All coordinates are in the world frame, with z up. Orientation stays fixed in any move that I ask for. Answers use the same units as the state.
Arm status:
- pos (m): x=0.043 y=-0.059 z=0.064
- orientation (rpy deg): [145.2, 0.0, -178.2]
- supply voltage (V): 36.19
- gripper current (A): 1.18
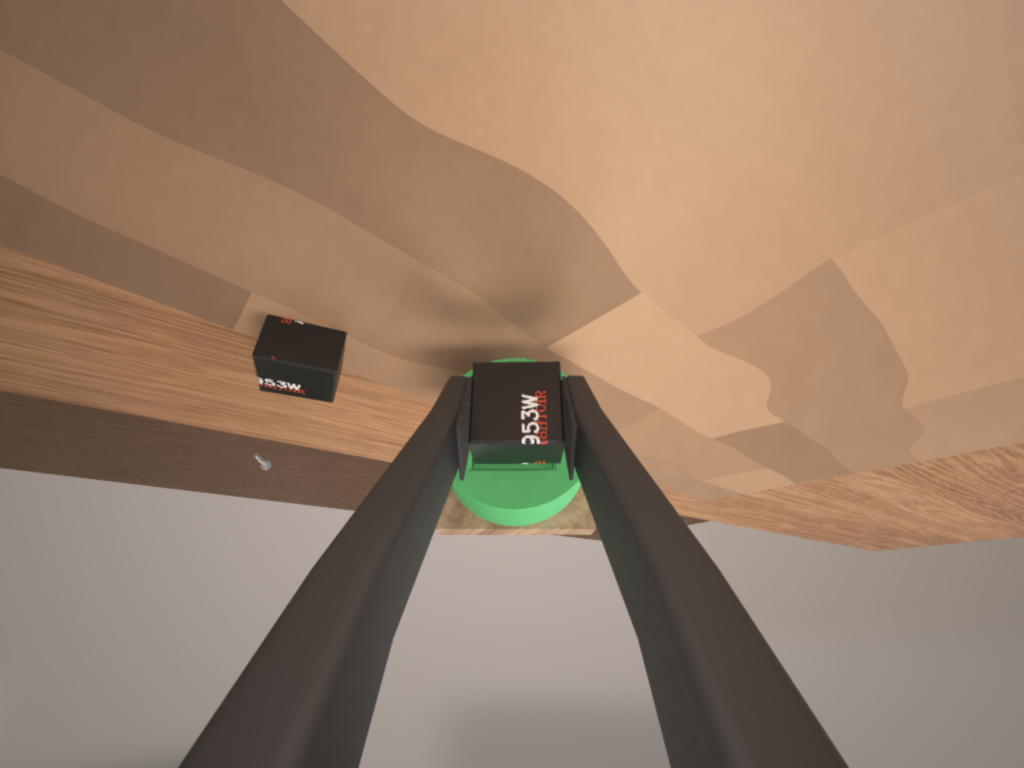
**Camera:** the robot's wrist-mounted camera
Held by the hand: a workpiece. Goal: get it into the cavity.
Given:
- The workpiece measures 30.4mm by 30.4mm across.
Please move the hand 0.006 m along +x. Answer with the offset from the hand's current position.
x=0.006 y=0.000 z=0.000
